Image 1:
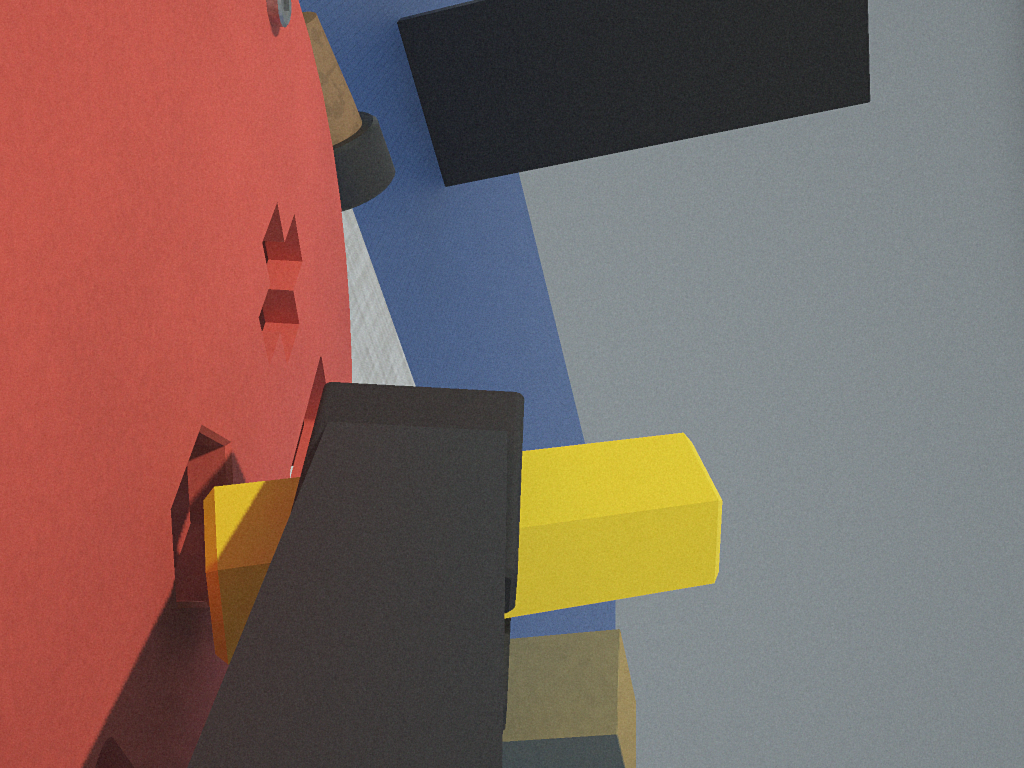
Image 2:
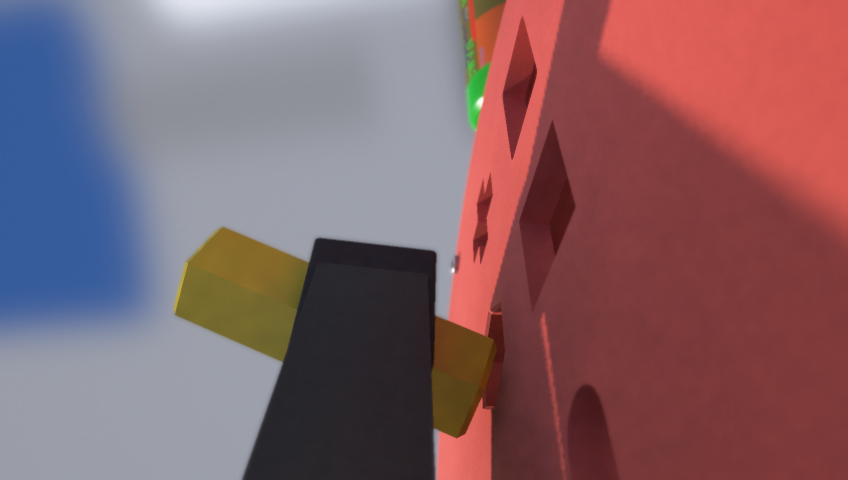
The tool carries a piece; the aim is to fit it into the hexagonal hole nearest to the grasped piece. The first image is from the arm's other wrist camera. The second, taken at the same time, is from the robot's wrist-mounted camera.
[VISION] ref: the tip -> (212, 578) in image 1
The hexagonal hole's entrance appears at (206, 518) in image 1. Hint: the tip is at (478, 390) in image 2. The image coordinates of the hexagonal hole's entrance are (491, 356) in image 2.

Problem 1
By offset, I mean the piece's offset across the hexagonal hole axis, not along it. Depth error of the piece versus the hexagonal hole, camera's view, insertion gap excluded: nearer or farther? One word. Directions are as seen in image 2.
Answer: nearer
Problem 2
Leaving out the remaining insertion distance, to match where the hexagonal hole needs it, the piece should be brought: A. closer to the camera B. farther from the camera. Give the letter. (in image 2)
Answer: B
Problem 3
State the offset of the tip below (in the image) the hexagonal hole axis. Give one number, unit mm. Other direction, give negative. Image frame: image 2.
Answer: 5.5
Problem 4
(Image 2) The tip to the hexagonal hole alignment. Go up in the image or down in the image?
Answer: up
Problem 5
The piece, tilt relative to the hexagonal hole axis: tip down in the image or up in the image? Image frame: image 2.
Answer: down
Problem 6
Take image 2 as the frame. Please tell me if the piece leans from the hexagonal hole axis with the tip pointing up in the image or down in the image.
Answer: down
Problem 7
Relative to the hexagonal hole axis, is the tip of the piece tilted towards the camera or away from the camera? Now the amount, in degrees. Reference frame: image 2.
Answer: towards, 5 deg
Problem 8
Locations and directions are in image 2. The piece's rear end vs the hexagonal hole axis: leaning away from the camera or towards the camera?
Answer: away
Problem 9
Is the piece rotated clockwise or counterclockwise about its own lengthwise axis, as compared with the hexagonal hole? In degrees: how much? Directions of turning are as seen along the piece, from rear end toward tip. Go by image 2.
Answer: clockwise, 2 deg
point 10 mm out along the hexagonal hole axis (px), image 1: (309, 524)
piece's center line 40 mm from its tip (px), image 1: (617, 521)
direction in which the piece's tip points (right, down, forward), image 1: [-0.96, 0.09, -0.27]
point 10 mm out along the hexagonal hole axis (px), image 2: (431, 350)
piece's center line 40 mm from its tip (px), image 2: (248, 292)
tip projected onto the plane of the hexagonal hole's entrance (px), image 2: (493, 392)
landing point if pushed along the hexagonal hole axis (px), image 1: (186, 577)
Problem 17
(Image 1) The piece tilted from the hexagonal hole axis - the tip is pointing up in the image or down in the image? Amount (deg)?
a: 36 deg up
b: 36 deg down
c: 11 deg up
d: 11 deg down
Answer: d
